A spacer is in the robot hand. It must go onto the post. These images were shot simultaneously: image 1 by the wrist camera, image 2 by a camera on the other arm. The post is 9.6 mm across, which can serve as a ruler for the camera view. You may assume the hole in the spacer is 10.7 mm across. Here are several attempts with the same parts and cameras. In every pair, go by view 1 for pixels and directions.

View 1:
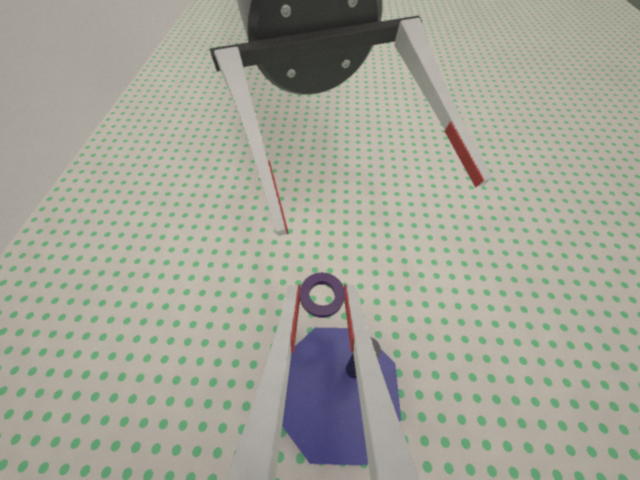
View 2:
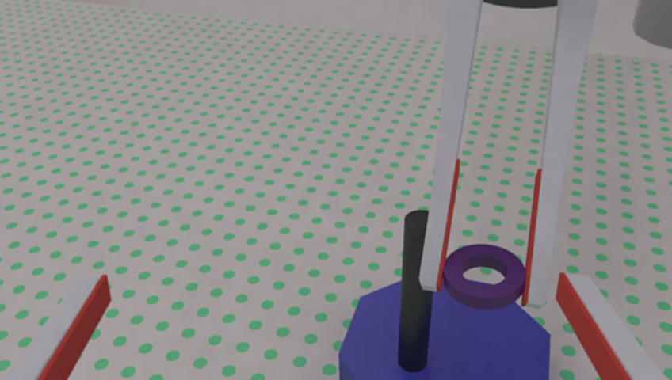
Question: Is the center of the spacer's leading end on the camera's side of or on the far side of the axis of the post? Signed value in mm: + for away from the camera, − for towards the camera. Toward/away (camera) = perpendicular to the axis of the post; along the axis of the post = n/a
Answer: 15.7
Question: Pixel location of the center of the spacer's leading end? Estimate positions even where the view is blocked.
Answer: (321, 296)

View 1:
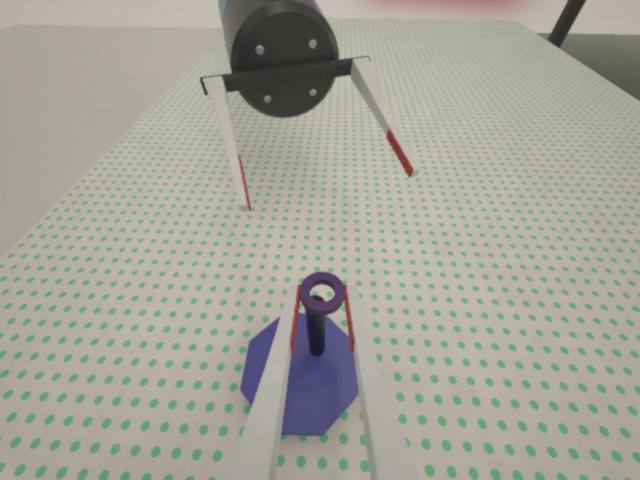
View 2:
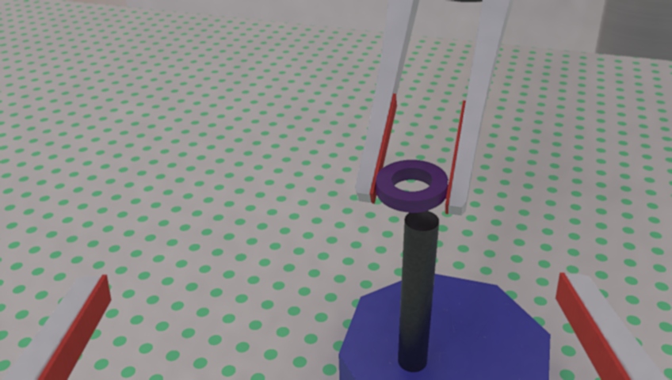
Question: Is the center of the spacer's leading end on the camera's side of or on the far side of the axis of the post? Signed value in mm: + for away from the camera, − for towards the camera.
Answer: -0.4
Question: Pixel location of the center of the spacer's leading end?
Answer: (322, 295)

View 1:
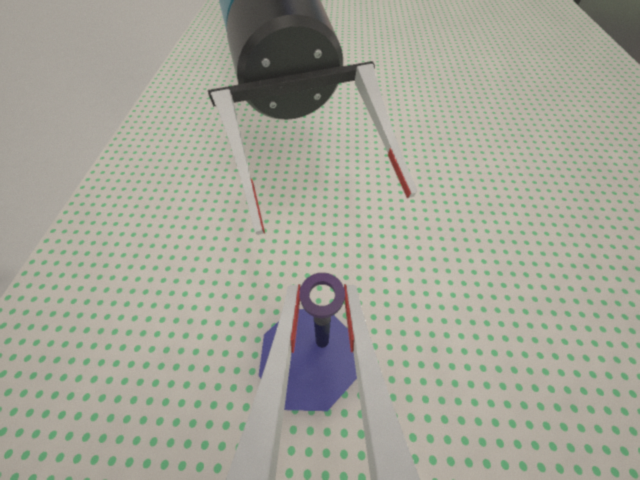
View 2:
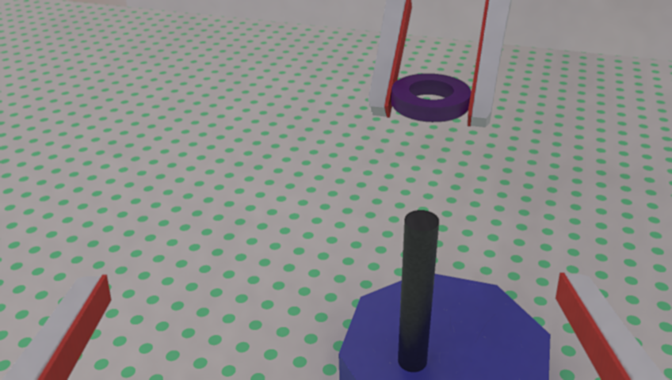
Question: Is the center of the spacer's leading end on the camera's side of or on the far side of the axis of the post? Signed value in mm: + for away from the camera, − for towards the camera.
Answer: -1.6
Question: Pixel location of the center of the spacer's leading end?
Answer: (322, 296)
